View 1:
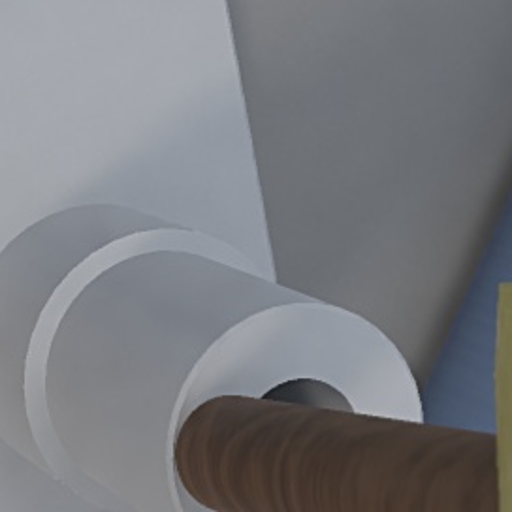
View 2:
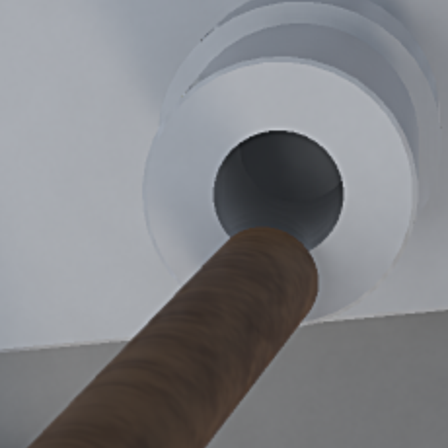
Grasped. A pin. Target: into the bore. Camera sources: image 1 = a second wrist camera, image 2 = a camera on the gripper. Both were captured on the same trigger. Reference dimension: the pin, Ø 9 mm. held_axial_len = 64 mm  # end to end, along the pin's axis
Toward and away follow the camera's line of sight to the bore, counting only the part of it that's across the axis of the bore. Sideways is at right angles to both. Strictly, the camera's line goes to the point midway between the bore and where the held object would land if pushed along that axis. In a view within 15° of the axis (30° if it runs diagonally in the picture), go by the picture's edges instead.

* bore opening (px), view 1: [299, 445]
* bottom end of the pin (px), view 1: [230, 453]
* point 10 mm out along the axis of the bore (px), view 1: [356, 474]
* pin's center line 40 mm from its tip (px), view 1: [428, 499]
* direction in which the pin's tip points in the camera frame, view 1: [-0.27, 0.13, 0.95]
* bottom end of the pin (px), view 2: [264, 279]
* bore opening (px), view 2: [278, 194]
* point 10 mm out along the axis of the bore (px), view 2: [270, 215]
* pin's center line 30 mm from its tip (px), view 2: [166, 394]
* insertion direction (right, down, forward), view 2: [0.18, -0.25, 0.95]
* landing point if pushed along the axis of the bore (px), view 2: [266, 275]
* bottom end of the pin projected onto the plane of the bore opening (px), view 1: [221, 448]
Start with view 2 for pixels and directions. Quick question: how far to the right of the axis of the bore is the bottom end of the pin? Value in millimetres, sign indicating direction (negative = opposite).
-0.7
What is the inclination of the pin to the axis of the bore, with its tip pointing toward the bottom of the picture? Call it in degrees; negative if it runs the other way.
-5
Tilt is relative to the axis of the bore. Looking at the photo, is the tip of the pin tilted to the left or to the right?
To the right.
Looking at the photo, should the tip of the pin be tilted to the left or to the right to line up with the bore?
To the left.
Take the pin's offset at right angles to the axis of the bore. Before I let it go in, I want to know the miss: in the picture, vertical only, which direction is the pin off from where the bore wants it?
Down
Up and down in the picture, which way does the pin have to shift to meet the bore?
Up
